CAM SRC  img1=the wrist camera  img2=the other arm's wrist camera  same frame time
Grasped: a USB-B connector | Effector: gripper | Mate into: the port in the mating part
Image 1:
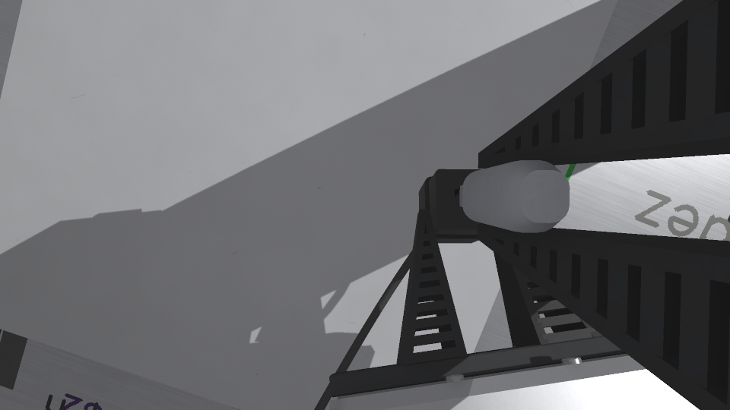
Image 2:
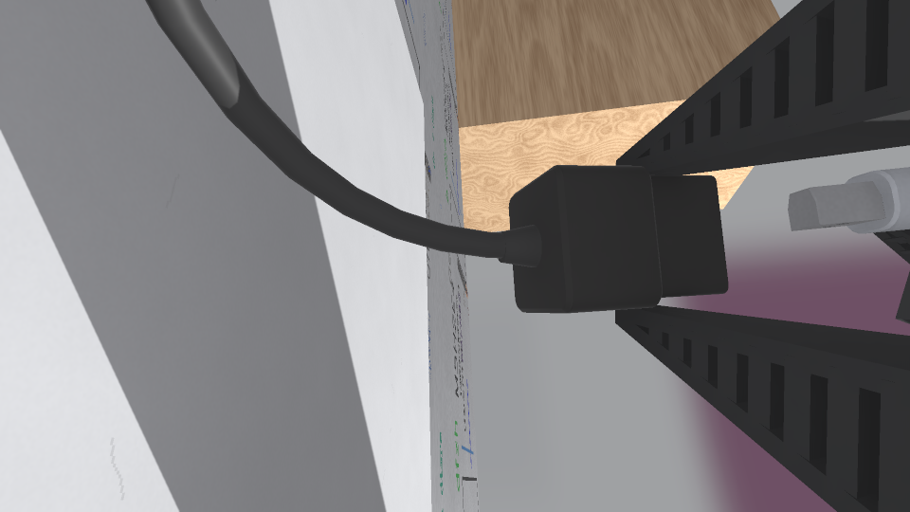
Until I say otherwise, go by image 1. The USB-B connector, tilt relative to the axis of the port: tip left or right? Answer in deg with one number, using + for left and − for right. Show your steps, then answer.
Tip at (472, 196)
30 mm back along its center line: (511, 196)
If it were straight, that would be at (516, 160)
The difference has a component of 6.2 px left
At about 4.98 px/mm, that's 6.2 / 4.98 = 1.2 mm
Its back end leans asin(1.2 / 30) = 2° that way, so its tip points right
=> -2

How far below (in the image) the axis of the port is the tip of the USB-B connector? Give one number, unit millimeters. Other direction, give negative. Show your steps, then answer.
Tip at (472, 196), port at (466, 198)
Gap along the axis ≈ 23.6 mm
Pushed straight in, it lands at (452, 212)
Its miss has a component of 13.9 px down in the image
Scale that way ≈ 2.86 px/mm
Offset = 13.9 / 2.86 = 4.9 mm
=> 4.9

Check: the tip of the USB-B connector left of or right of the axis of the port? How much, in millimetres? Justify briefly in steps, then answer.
Tip at (472, 196), port at (466, 198)
Gap along the axis ≈ 23.6 mm
Pushed straight in, it lands at (452, 212)
Its miss has a component of 14.2 px left
Scale that way ≈ 2.92 px/mm
Offset = 14.2 / 2.92 = 4.9 mm
=> 4.9 mm left

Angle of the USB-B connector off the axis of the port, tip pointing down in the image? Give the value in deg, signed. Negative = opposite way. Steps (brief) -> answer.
Tip at (472, 196)
30 mm back along its center line: (511, 196)
If it were straight, that would be at (516, 160)
The difference has a component of 34.4 px down in the image
At about 4.82 px/mm, that's 34.4 / 4.82 = 7.1 mm
Its back end leans asin(7.1 / 30) = 14° that way, so its tip points up in the image
=> -14
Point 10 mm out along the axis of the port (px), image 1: (474, 191)
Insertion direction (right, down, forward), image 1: [-0.01, 0.21, 0.98]
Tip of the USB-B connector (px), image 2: (801, 209)
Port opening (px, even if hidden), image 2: (679, 241)
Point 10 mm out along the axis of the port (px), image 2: (724, 240)
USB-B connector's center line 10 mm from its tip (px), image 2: (854, 204)
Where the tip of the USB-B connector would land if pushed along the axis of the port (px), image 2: (695, 211)

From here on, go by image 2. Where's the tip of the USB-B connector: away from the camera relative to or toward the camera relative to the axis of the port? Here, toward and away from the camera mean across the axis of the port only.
Toward

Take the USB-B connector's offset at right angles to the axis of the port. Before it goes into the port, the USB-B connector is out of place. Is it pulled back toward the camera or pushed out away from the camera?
Pulled back
